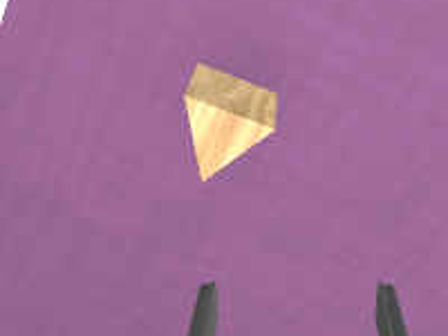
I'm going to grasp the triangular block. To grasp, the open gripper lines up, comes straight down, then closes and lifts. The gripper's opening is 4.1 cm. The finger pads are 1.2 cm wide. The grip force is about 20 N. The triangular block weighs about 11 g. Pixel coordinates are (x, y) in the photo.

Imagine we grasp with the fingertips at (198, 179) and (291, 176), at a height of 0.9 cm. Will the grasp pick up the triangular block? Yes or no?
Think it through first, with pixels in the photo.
Way in: clear.
Between the pads: nothing. They close 0.8 cm to the side of it.
Answer: No
